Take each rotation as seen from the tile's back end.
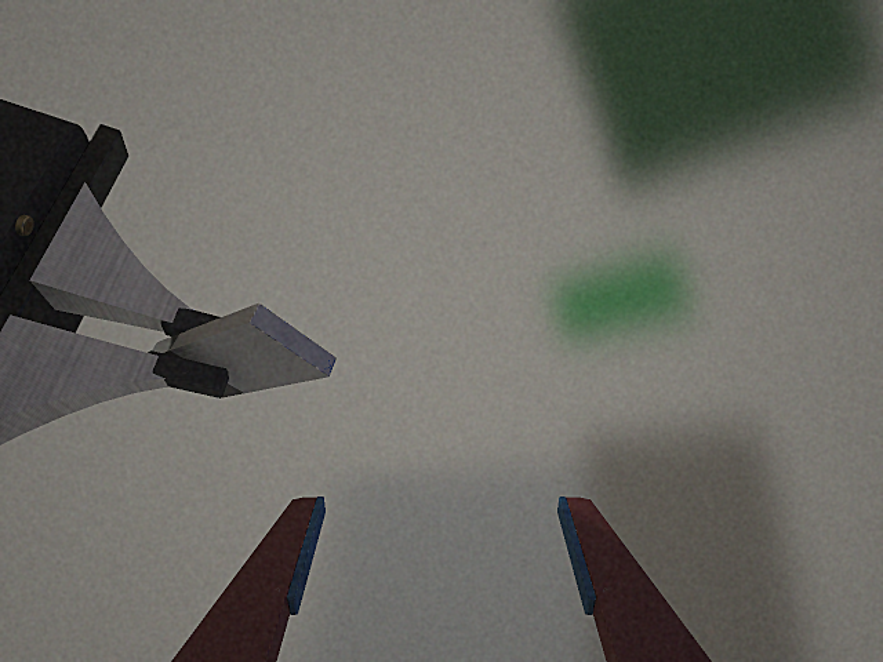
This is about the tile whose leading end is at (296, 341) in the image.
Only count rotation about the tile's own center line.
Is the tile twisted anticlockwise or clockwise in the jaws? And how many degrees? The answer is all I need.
Anticlockwise, 9 degrees
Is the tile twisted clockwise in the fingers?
No
